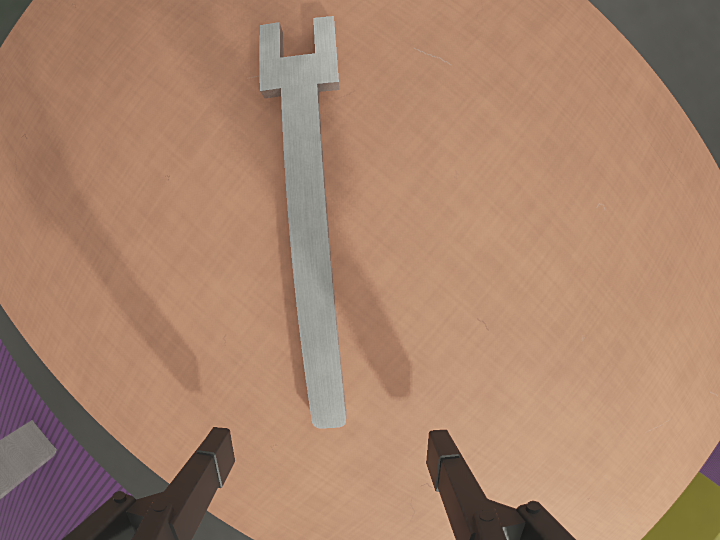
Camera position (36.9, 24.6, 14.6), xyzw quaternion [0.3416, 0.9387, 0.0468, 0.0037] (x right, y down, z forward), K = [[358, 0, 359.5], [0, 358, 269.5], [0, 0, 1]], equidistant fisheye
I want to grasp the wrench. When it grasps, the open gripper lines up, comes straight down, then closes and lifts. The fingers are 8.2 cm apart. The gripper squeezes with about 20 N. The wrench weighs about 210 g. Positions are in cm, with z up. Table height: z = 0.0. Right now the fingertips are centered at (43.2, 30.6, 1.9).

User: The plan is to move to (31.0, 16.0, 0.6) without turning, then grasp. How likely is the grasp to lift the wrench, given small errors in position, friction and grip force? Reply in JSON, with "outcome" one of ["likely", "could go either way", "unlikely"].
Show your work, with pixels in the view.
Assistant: Open fingertips: (242, 16) and (422, 12)
Their height above the table: 0.6 cm
Way in: clear.
The fingers overlap it by 0.2 cm from their tips.
They only catch its edge, so the first finger pushes it aside.
Answer: {"outcome": "unlikely"}
